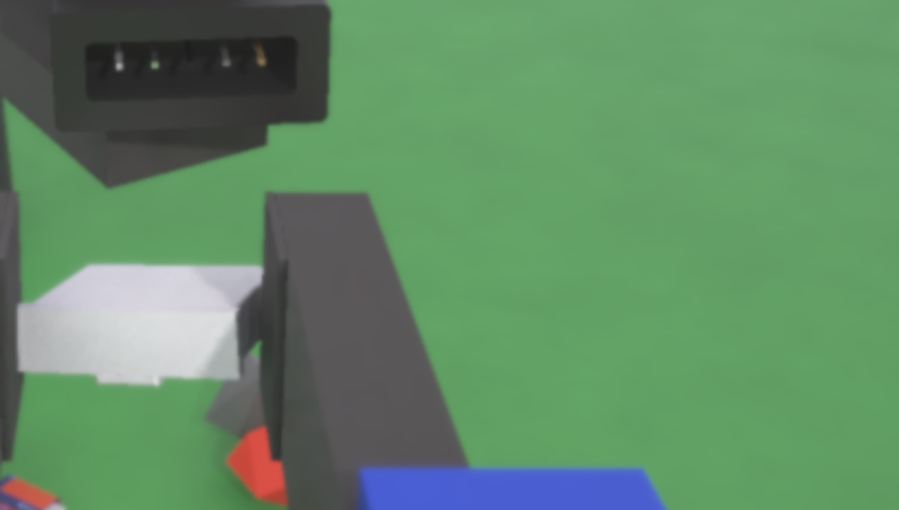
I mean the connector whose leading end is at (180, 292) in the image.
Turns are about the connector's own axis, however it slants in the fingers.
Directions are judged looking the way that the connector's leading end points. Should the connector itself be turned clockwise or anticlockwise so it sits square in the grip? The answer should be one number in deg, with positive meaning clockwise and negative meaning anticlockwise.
4
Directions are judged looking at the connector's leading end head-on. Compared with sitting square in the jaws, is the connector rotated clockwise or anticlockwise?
Clockwise
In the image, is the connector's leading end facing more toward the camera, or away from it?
Away
